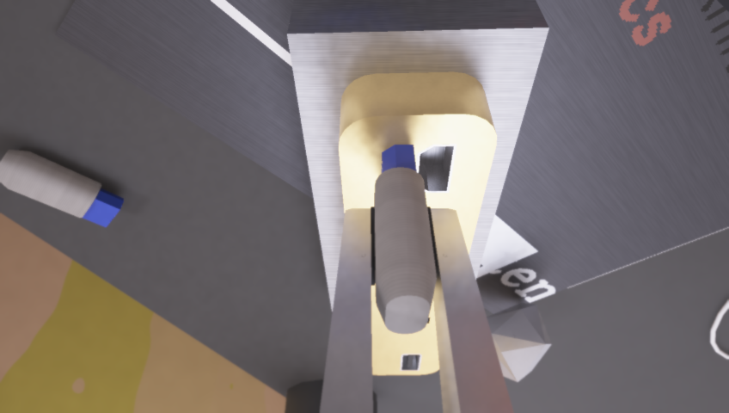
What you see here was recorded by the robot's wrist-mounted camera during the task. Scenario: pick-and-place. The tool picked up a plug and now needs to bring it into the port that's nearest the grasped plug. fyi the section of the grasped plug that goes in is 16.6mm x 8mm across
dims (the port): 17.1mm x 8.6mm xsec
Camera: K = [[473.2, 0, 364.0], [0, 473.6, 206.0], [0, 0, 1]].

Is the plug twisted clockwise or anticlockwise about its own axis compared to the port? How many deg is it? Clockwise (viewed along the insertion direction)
1 degree clockwise
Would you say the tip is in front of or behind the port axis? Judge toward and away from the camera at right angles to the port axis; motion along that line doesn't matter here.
In front
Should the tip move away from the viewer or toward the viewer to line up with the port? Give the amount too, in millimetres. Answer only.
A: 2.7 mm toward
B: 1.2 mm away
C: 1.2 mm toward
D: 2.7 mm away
D
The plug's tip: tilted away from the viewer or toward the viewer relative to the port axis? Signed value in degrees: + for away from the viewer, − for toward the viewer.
5
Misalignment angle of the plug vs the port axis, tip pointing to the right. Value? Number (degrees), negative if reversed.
-1
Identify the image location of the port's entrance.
(434, 169)
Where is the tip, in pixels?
(396, 168)
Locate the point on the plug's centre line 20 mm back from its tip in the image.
(400, 224)
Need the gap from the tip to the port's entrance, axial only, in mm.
0.8
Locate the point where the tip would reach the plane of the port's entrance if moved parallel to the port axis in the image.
(396, 166)
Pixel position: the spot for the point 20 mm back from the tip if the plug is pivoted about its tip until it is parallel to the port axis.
(400, 228)
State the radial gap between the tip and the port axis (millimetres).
10.4
